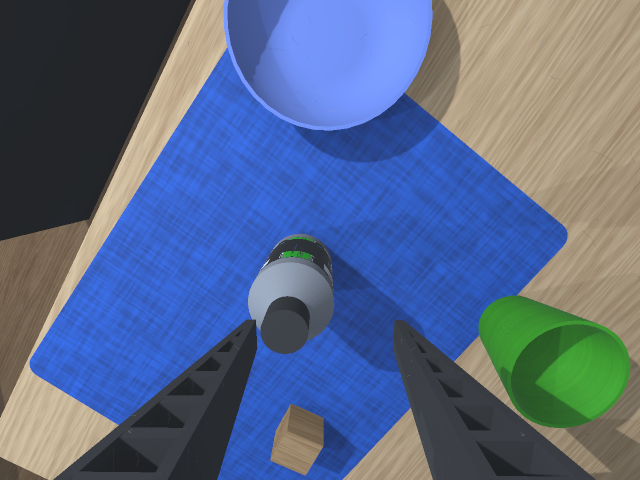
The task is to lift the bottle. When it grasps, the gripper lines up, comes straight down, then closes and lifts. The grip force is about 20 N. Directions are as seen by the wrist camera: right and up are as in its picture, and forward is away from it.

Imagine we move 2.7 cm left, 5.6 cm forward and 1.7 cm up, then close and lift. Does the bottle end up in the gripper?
No

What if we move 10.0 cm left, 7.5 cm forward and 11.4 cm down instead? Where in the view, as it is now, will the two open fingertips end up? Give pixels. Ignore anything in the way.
[135, 466] and [229, 467]

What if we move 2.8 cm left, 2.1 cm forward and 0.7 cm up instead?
[212, 310] and [333, 311]

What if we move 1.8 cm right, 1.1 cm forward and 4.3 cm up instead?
[295, 246] and [424, 246]

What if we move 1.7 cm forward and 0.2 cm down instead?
[262, 329] and [387, 329]

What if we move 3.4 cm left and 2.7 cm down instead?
[187, 388] and [324, 389]

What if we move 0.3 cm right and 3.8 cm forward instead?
[273, 317] and [386, 317]

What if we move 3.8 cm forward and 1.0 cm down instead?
[268, 333] and [380, 334]

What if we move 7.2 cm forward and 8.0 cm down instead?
[275, 421] and [371, 421]
